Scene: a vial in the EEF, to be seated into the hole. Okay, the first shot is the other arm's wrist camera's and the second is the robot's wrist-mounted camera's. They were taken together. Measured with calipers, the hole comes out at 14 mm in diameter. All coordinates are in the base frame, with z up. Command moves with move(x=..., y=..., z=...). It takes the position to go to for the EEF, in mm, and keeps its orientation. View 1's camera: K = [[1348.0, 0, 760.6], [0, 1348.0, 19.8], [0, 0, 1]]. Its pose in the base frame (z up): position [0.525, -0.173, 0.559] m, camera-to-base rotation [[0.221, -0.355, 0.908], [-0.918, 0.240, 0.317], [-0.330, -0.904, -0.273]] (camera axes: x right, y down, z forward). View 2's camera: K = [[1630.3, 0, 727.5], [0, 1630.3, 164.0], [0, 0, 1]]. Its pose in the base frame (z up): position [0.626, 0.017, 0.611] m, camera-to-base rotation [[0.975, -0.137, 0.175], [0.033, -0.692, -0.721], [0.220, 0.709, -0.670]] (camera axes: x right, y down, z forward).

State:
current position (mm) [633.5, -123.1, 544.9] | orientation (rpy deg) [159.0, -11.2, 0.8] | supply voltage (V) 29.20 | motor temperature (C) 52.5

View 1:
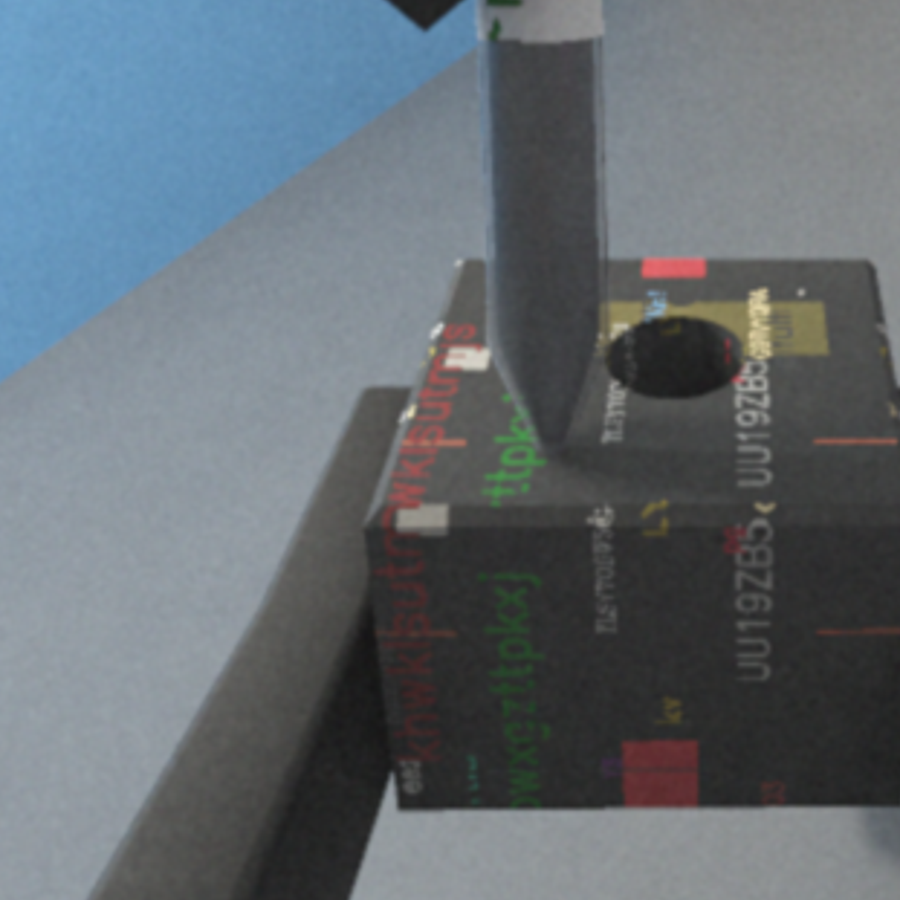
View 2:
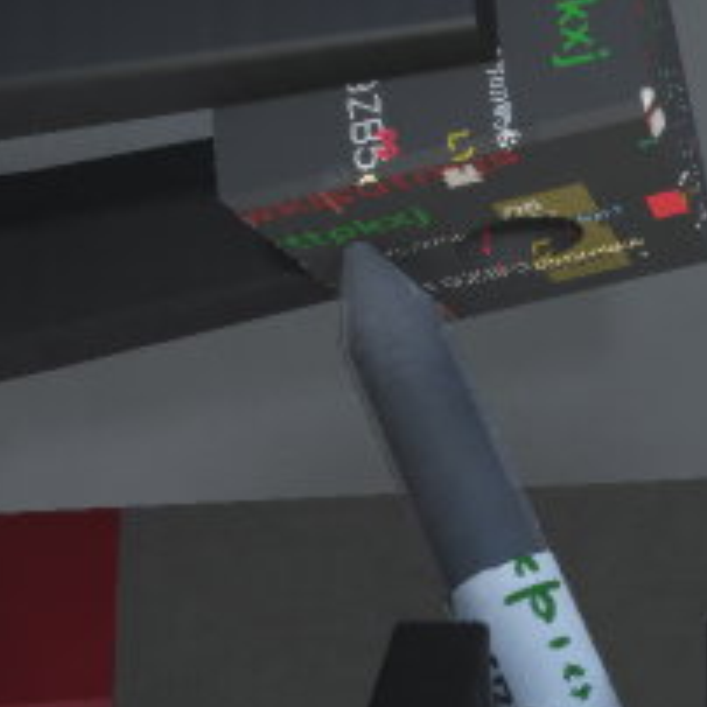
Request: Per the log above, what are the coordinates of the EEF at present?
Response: [633.5, -123.1, 544.9]
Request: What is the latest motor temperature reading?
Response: 52.5 C
